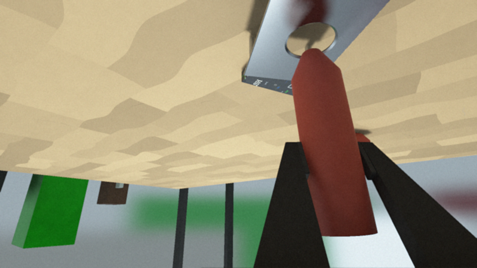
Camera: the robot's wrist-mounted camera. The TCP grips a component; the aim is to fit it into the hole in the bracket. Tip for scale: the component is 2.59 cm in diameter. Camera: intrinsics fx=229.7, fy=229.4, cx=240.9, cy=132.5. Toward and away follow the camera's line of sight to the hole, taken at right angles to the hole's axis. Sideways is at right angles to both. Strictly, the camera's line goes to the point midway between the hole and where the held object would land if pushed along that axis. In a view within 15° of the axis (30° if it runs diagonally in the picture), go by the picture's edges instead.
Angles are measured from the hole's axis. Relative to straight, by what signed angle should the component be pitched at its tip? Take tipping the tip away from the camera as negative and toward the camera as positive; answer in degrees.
-2°
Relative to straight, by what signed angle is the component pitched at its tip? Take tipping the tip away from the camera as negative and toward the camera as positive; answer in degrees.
+2°
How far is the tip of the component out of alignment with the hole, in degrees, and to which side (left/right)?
3 degrees, left
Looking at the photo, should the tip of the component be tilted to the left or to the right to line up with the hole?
To the right.
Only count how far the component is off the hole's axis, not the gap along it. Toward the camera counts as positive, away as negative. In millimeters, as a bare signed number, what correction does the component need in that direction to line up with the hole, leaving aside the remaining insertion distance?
1.5
